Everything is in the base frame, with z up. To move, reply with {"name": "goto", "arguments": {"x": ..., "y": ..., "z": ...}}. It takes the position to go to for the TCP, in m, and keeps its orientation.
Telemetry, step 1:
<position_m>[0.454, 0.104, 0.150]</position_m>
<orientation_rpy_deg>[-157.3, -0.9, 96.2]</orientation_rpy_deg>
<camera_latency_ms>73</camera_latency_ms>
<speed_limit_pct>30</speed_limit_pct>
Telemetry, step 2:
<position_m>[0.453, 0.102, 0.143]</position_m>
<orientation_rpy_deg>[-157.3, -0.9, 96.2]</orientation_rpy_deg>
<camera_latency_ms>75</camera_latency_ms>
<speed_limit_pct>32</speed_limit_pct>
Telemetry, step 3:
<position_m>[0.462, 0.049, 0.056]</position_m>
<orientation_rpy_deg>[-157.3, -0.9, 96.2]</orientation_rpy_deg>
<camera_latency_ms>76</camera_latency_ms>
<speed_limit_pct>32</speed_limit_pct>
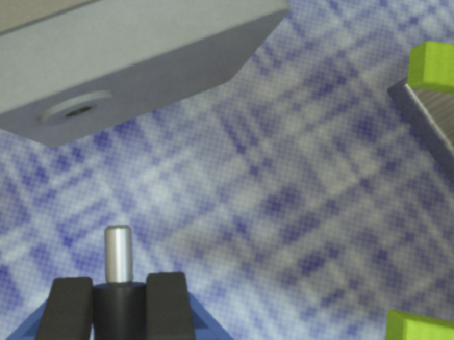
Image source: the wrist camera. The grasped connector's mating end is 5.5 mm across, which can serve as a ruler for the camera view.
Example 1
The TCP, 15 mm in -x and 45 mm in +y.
{"name": "goto", "arguments": {"x": 0.447, "y": 0.094, "z": 0.056}}
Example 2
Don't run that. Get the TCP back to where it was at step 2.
{"name": "goto", "arguments": {"x": 0.453, "y": 0.102, "z": 0.143}}
